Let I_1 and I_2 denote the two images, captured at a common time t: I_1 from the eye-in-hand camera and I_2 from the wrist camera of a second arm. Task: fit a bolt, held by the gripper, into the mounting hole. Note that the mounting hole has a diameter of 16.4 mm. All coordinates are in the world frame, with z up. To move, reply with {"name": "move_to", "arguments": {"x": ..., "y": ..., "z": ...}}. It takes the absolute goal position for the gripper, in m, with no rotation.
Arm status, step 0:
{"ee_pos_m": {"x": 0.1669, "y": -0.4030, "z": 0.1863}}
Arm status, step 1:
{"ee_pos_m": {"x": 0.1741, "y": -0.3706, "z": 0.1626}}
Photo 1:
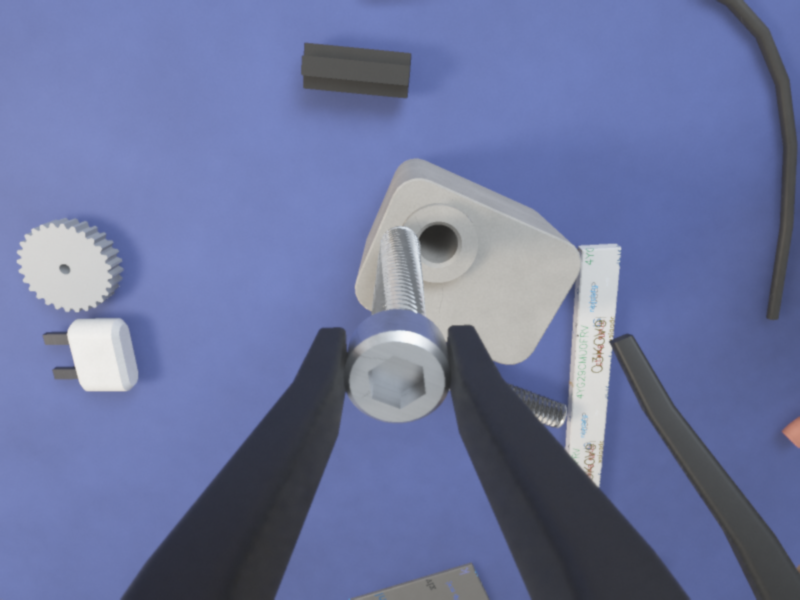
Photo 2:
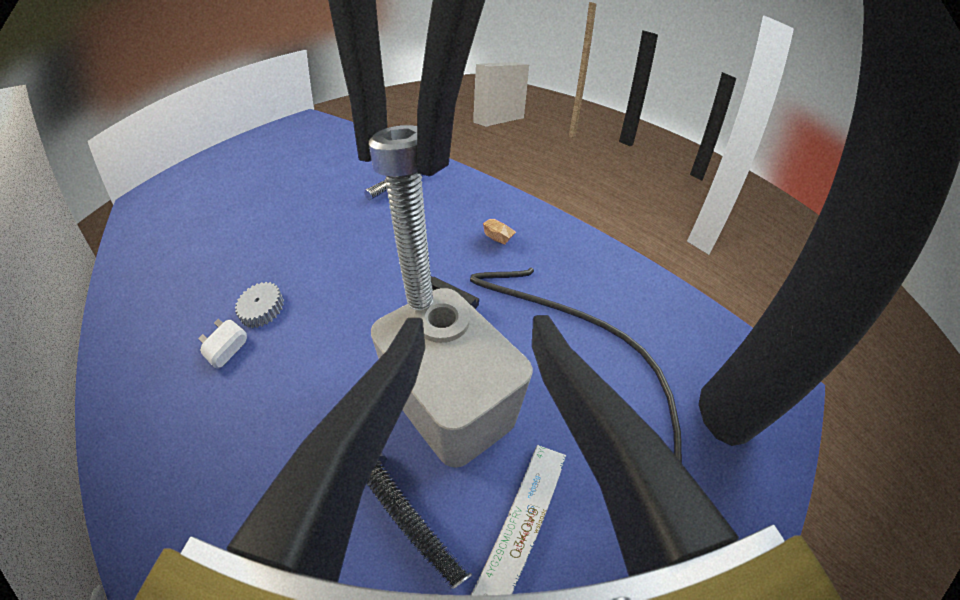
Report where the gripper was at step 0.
{"x": 0.1669, "y": -0.4030, "z": 0.1863}
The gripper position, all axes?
{"x": 0.1741, "y": -0.3706, "z": 0.1626}
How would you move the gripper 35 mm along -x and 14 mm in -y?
{"name": "move_to", "arguments": {"x": 0.1391, "y": -0.3846, "z": 0.1626}}
